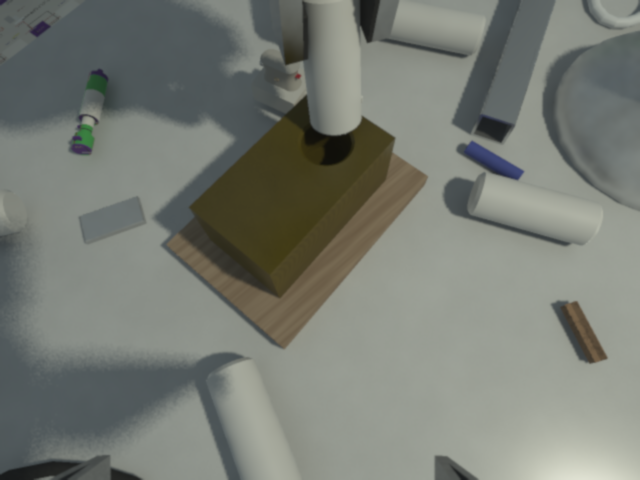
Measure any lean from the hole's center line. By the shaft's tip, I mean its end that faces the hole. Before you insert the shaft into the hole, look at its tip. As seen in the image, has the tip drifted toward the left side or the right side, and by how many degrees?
The right side, 4 degrees

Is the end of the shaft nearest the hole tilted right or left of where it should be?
right

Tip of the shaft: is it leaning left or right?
Right.

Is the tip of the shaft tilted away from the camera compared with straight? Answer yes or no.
no

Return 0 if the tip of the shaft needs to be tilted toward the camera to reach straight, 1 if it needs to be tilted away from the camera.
1

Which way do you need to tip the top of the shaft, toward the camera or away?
toward

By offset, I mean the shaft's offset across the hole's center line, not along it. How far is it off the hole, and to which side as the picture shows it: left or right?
4.6 mm to the right

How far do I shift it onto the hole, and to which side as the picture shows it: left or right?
4.6 mm to the left

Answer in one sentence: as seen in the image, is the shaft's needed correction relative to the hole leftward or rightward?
Its needed correction is leftward.

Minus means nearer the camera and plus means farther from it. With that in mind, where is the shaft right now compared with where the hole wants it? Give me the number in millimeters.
+9.2 mm
